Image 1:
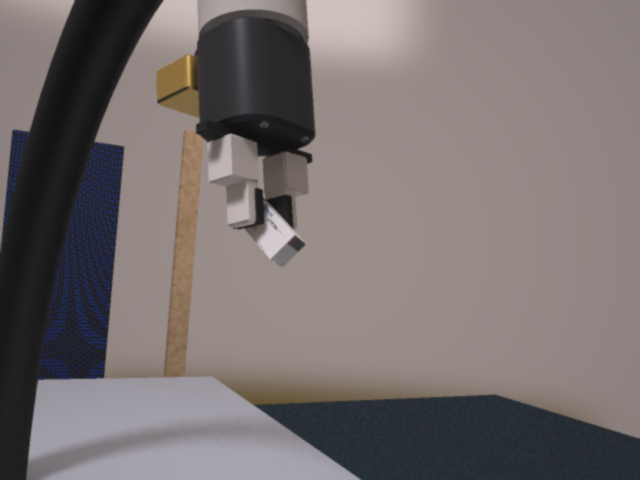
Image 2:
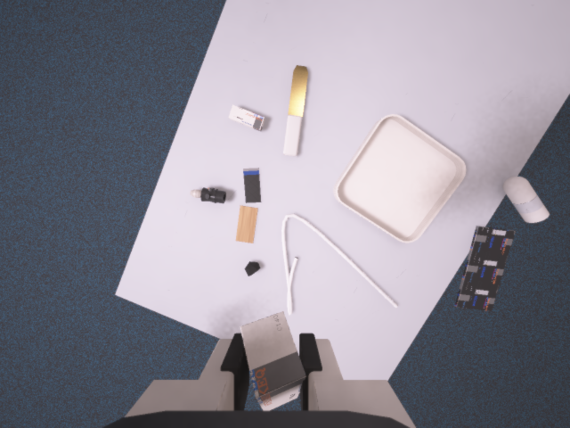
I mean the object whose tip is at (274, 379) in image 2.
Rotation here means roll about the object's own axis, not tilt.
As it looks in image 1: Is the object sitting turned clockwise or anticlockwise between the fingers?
Clockwise

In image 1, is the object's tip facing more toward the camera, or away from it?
Toward

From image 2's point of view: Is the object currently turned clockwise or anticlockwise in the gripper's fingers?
Anticlockwise

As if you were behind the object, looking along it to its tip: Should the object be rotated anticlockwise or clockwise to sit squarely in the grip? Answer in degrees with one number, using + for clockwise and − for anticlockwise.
20

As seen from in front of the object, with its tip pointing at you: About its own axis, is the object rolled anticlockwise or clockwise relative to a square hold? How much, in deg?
20 degrees clockwise
